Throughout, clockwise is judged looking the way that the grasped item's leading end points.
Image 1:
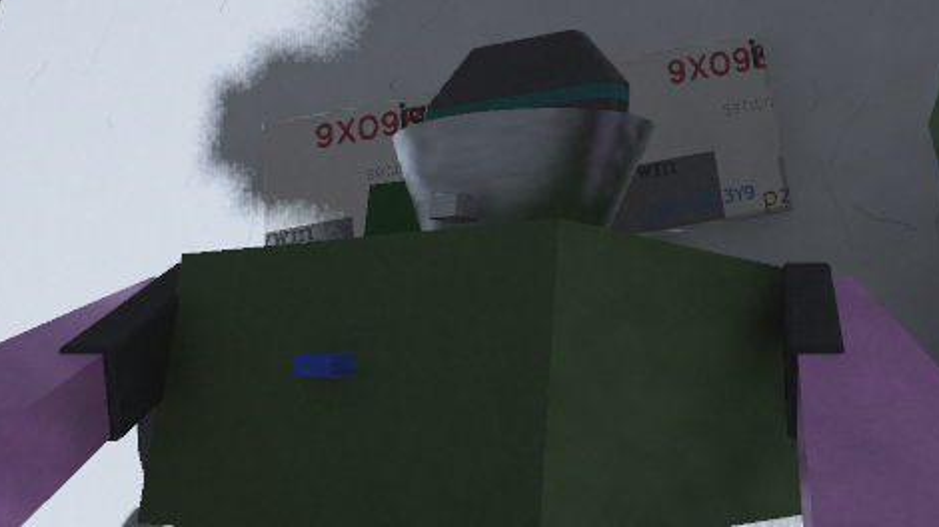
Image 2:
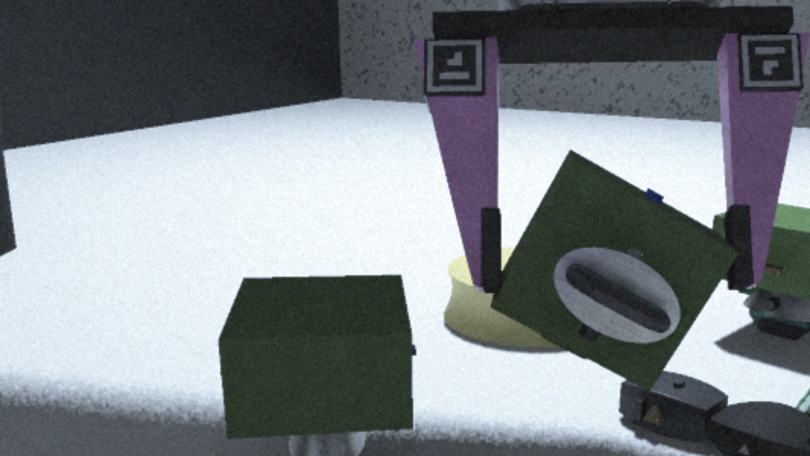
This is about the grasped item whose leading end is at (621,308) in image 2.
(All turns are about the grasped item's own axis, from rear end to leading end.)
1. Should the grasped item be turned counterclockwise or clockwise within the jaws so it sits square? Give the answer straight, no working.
clockwise
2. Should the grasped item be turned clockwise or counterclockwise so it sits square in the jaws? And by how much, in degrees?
clockwise, 29.6°
